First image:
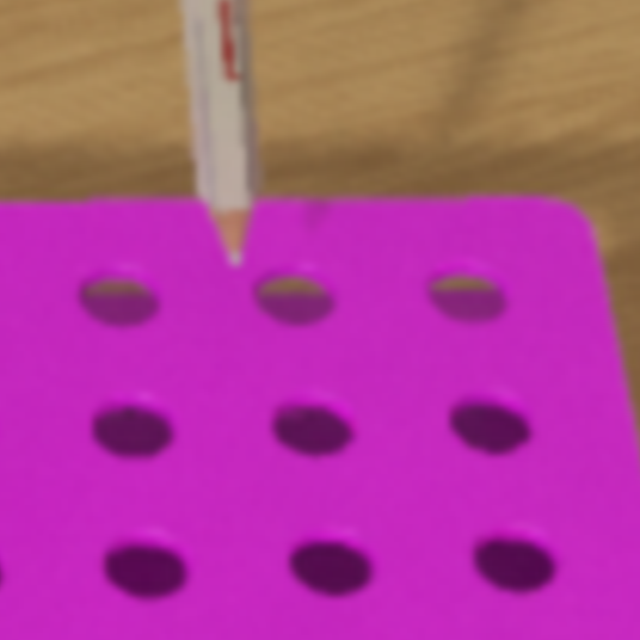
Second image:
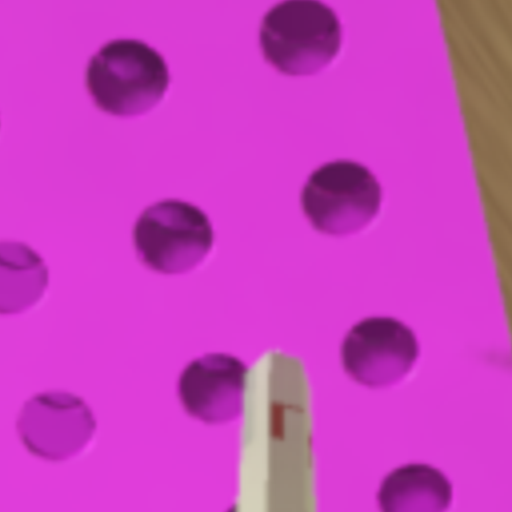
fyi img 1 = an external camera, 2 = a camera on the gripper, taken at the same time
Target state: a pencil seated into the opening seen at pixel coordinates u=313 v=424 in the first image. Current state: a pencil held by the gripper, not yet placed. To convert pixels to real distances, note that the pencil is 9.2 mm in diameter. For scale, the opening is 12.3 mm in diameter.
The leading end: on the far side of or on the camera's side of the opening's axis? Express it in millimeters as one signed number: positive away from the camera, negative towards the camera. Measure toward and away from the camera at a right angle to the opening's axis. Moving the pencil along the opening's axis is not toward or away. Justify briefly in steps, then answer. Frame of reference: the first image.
The first image: leading end at [235, 263], opening at [313, 424]
The second image: leading end at [278, 354], opening at [217, 390]
Let g be the gap along the axis, d the offset away from the first image's camera, and s the offset to the right in the first image
s ≈ -14.1 mm
In the first image it looks 21.7 mm out along the axis: 0.69 g + 0.73 d + 0.01 s = 21.7
In the second image it looks 8.6 mm across the axis (right is positive): 0.99 d + 0.13 s = 8.6
Solving: g = 20.5 mm, d = 10.5 mm
=> 10.5
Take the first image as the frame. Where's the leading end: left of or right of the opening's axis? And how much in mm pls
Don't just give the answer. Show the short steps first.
Leading end at [235, 263], opening at [313, 424]
Gap along the axis ≈ 20.8 mm
Pushed straight in, it lands at [225, 361]
Its miss has a component of 95.2 px left
Scale that way ≈ 6.75 px/mm
Offset = 95.2 / 6.75 = 14.1 mm
=> 14.1 mm left
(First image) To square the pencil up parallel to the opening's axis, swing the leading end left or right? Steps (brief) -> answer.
Leading end at [235, 263]
30 mm back along its center line: [223, 111]
If it were straight, that would be at [251, 113]
The difference has a component of 27.7 px left
At about 7.03 px/mm, that's 27.7 / 7.03 = 3.9 mm
Its back end leans asin(3.9 / 30) = 7° that way, so its leading end points right
=> left
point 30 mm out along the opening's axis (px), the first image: [331, 280]
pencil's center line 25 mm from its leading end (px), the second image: [277, 402]
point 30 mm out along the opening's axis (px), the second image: [212, 471]
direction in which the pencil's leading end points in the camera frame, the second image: [0.00, -0.43, 0.90]
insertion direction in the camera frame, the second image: [0.00, -0.55, 0.84]
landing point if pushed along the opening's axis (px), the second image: [277, 304]
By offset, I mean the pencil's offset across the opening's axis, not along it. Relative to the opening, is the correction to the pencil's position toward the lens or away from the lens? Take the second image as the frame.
Away from the lens
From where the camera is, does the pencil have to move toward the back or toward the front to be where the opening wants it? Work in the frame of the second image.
back
